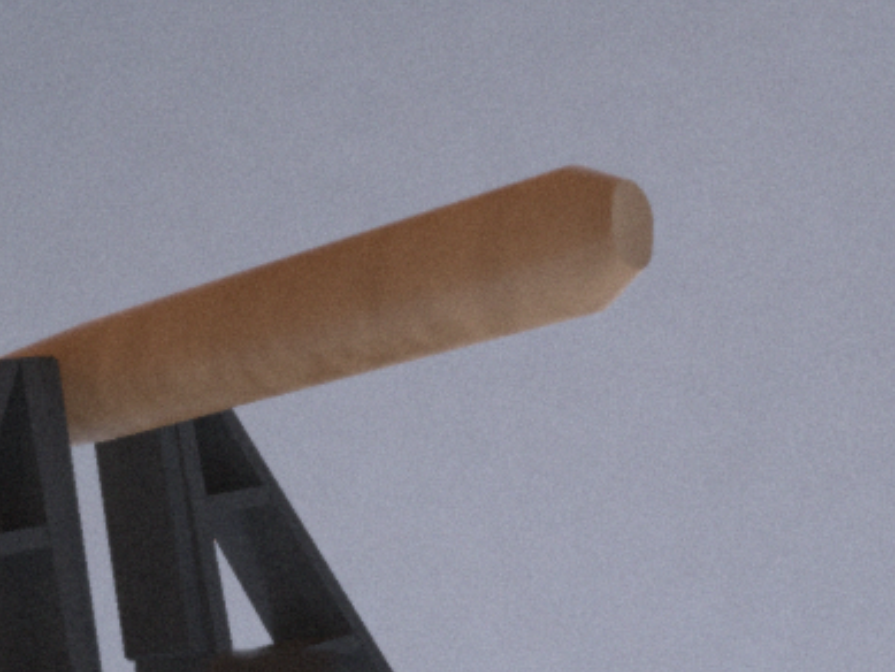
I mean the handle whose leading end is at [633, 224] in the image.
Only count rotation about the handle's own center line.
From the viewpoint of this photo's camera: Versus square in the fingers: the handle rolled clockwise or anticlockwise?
Clockwise
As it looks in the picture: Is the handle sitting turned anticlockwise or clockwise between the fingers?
Clockwise
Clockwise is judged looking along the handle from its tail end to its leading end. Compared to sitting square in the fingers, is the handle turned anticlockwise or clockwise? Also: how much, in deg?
Anticlockwise, 24 deg
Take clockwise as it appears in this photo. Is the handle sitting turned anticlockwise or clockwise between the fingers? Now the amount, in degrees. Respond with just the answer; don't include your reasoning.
Clockwise, 24 deg
